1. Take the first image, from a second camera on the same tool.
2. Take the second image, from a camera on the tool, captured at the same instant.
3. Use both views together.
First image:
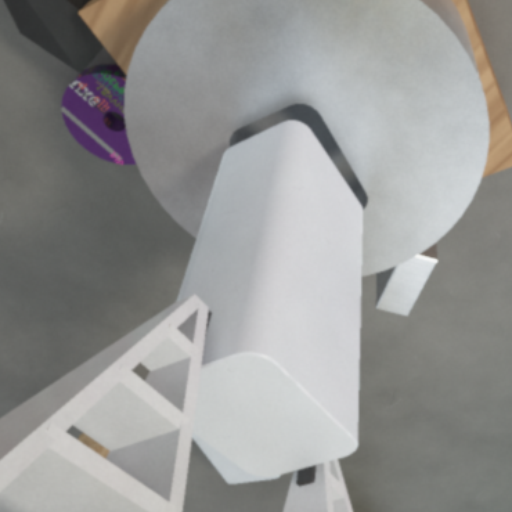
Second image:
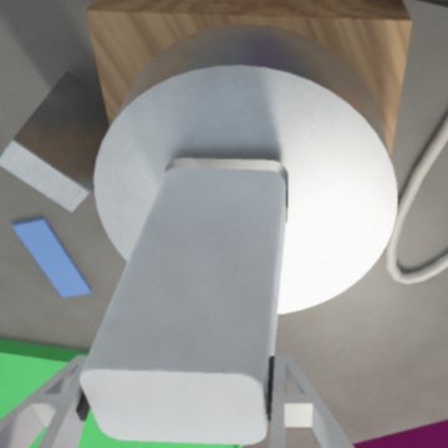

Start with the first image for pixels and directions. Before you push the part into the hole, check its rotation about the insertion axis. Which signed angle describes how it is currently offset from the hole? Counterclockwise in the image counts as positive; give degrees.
+2°
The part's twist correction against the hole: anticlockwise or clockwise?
The twist correction is clockwise.
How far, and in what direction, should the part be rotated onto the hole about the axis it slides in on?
2 degrees clockwise
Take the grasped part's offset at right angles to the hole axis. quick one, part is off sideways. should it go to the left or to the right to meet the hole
to the right
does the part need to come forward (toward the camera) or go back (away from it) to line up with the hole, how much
forward, 0.8 mm
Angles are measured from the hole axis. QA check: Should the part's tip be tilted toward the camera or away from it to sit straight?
The tip should be tilted 2° away from the camera.
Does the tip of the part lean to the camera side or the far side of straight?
It leans to the camera side, by 2°.
